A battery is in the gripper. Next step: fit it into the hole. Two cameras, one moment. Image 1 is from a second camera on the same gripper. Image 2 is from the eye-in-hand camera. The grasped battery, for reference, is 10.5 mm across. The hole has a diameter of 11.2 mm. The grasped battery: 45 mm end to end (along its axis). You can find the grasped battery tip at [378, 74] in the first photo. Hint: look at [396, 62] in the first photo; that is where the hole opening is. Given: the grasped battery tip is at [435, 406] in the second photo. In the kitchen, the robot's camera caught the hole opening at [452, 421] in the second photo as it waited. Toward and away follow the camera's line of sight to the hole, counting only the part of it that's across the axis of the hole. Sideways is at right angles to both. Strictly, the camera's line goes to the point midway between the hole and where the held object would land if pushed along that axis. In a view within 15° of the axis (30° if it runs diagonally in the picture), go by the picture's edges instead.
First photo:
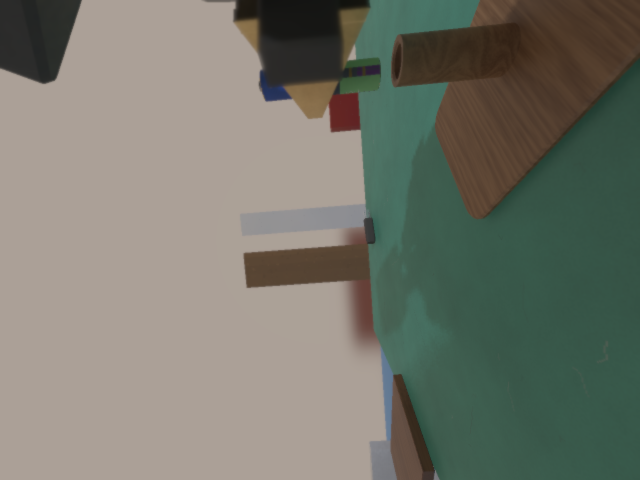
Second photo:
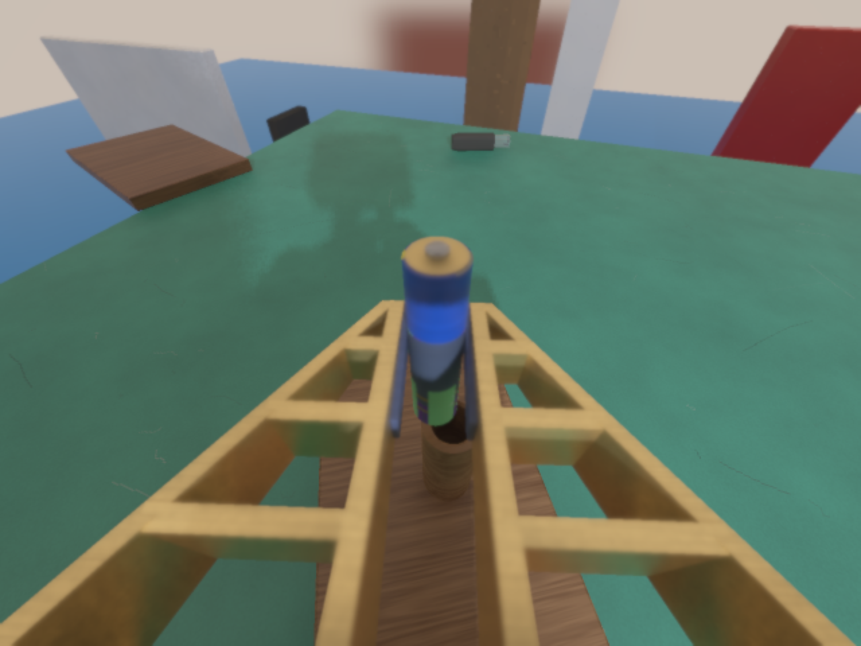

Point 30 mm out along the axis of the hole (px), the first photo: [317, 69]
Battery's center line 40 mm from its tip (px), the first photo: [273, 85]
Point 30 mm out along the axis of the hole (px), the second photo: [460, 349]
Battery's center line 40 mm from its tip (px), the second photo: [437, 276]
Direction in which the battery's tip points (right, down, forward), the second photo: [0.00, 0.68, 0.73]
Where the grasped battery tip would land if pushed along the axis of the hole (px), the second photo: [434, 420]
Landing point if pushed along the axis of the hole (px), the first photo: [398, 72]

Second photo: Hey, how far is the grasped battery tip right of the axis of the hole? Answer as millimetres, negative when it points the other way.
-4.6

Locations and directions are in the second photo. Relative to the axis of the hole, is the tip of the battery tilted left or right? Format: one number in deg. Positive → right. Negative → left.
0
